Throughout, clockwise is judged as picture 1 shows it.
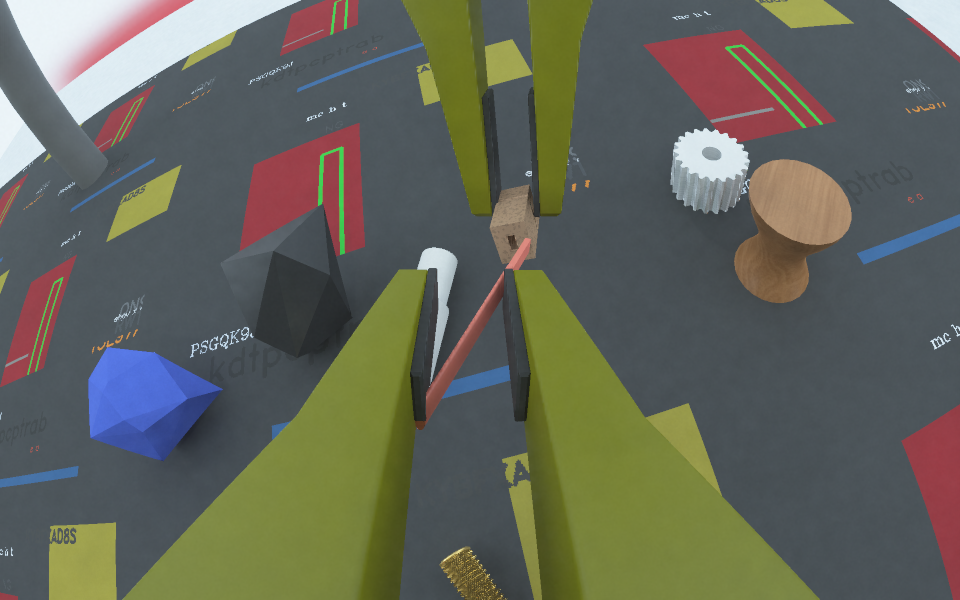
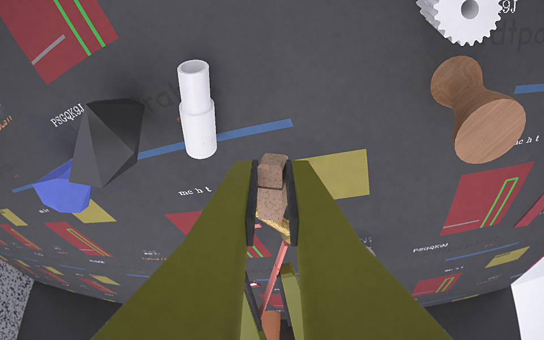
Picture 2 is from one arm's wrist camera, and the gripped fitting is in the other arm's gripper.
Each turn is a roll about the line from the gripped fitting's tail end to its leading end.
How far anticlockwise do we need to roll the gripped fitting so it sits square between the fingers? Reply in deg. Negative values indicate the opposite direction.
4
